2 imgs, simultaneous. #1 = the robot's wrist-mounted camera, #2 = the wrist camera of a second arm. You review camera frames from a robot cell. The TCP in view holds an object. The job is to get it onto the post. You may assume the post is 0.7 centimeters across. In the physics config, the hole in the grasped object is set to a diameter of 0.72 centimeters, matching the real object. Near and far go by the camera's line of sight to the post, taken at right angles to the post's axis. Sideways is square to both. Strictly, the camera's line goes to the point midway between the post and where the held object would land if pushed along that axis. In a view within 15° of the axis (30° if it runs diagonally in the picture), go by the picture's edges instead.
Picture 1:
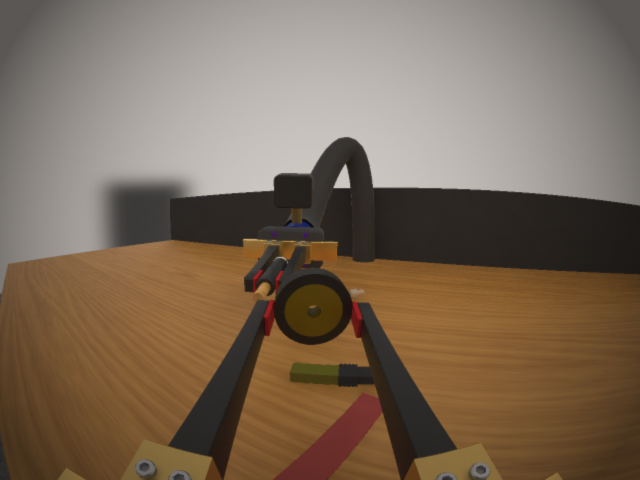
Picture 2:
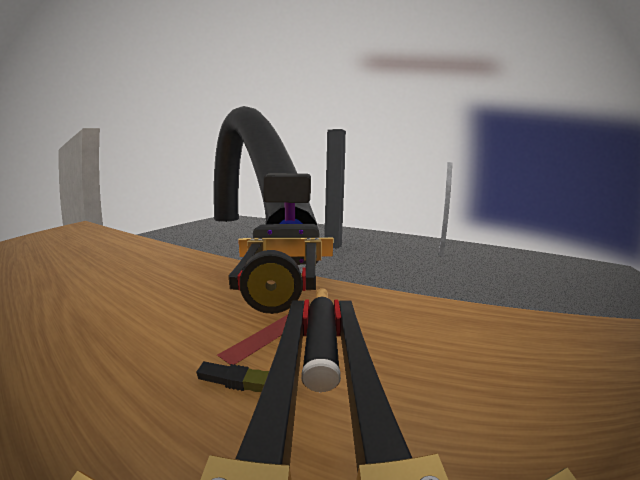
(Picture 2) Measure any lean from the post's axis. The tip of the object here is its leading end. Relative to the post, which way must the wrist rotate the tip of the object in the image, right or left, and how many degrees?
Left, 9 degrees
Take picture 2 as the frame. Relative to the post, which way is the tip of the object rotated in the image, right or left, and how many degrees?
Right, 9 degrees
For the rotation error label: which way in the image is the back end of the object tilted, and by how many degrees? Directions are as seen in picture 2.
Left, 9°
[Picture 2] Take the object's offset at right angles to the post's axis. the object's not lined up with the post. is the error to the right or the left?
to the left
